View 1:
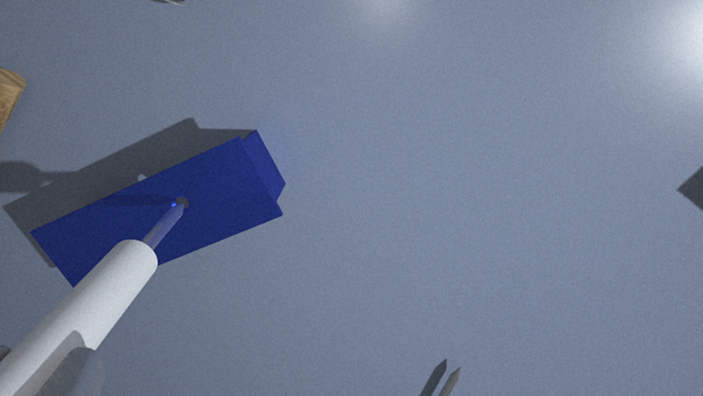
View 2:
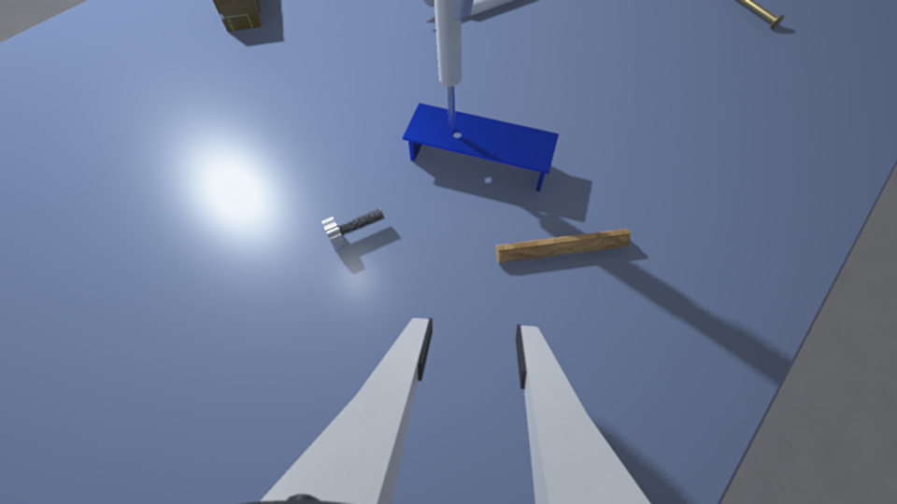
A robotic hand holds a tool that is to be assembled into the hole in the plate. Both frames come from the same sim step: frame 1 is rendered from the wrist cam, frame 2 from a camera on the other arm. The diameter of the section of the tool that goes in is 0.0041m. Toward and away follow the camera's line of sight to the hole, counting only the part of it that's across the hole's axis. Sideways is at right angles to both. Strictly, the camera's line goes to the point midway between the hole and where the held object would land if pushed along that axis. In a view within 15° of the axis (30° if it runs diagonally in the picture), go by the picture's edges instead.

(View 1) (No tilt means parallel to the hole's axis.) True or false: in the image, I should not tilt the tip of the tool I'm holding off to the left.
True
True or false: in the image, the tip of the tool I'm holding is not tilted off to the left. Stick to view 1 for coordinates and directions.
False
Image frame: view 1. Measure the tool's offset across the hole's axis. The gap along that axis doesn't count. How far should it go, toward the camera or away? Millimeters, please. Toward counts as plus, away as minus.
-3.0 mm
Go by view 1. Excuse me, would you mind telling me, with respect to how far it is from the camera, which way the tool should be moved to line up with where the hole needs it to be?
Farther from the camera
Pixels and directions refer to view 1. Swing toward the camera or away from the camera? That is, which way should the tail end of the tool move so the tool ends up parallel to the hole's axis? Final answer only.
Away
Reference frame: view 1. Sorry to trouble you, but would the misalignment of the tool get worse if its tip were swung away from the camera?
Yes
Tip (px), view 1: (183, 203)
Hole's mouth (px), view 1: (180, 204)
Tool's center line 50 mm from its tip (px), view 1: (111, 286)
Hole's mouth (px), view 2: (457, 133)
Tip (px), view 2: (452, 129)
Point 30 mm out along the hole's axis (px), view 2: (458, 95)
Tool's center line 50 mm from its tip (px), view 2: (449, 57)
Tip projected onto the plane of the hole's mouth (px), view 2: (452, 133)
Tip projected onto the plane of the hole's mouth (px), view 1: (187, 199)
